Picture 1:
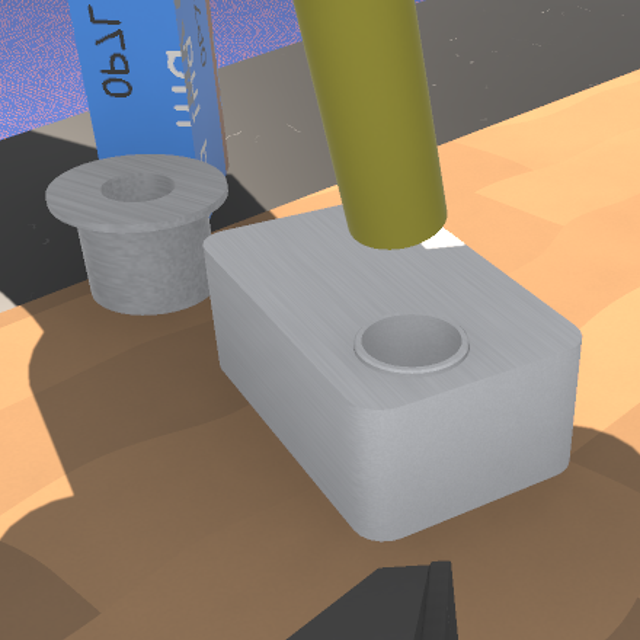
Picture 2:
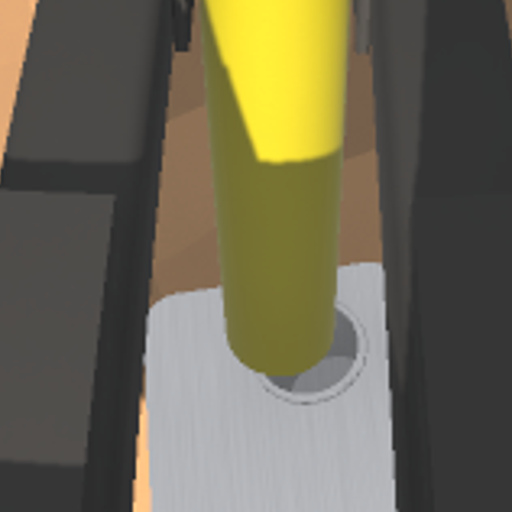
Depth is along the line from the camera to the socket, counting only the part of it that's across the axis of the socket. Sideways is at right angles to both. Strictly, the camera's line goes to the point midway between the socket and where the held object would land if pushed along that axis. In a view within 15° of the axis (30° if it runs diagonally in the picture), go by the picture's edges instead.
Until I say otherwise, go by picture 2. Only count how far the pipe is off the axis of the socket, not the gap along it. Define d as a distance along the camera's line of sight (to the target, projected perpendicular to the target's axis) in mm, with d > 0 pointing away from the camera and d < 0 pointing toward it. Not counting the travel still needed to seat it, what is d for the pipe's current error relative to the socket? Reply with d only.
-5.1
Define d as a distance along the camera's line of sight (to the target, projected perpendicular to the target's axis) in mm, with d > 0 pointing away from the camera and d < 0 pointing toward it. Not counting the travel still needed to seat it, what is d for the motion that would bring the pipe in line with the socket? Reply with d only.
5.1
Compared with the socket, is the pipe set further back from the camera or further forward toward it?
Further forward
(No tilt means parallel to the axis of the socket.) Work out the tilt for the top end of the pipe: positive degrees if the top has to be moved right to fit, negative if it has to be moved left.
-13.5°
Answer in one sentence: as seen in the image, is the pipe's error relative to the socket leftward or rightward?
Its error is leftward.
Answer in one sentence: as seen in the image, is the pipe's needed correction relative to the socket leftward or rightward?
Its needed correction is rightward.
